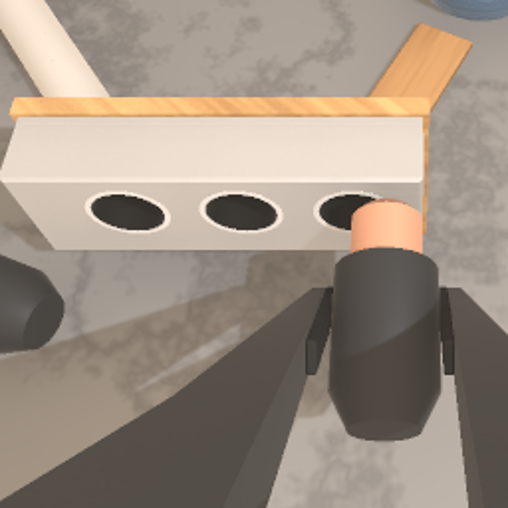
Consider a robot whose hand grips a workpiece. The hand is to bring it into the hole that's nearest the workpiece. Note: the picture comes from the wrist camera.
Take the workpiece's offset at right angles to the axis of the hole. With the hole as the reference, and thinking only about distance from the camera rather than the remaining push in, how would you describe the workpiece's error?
Closer to the camera than the target

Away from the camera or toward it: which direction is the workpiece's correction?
Away from the camera.

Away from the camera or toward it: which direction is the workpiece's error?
Toward the camera.

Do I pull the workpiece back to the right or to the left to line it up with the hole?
left

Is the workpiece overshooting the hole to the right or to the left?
right
